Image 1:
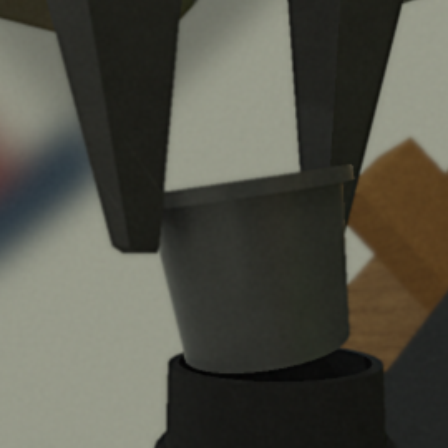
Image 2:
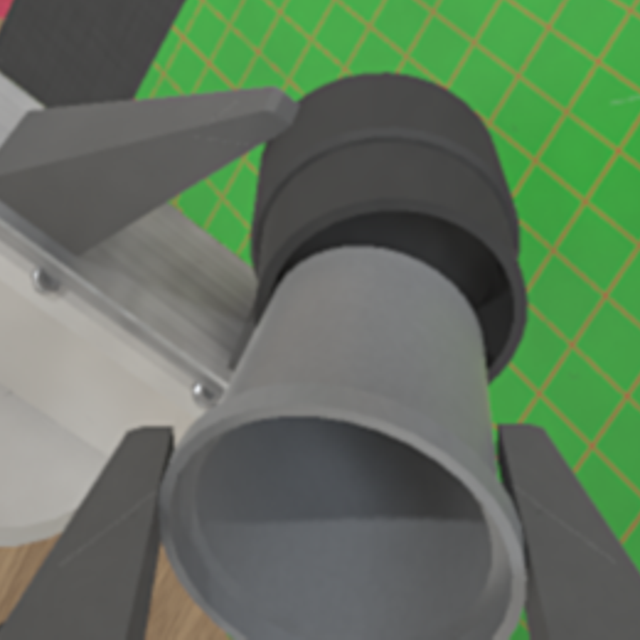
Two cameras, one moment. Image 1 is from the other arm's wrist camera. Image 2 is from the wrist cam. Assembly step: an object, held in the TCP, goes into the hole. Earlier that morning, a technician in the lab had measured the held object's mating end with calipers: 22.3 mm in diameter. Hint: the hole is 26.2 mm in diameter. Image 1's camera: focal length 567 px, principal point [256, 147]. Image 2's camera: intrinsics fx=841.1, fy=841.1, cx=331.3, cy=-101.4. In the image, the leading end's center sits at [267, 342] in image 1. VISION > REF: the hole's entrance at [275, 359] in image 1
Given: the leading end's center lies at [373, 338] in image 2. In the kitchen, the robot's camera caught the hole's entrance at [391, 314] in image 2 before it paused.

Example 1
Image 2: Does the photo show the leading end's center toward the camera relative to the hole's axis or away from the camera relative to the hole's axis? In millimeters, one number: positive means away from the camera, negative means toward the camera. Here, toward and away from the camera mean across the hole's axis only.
0.4
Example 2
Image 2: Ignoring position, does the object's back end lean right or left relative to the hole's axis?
left
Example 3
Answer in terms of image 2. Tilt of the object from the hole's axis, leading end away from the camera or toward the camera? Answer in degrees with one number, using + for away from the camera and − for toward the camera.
1
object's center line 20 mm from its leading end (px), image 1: [246, 195]
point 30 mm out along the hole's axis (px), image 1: [274, 144]
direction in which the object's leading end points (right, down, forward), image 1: [0.14, 0.99, -0.05]
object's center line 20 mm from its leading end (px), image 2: [339, 528]
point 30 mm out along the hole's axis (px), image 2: [420, 633]
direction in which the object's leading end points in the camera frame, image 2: [0.19, -0.28, 0.94]
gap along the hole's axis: 2.5 mm
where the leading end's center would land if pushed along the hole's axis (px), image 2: [372, 319]
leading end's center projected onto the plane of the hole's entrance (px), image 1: [267, 362]
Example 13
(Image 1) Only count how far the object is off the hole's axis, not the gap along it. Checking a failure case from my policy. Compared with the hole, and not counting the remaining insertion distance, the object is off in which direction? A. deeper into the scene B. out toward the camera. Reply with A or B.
B
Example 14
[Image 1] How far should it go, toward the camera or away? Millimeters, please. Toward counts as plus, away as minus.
-1.8 mm
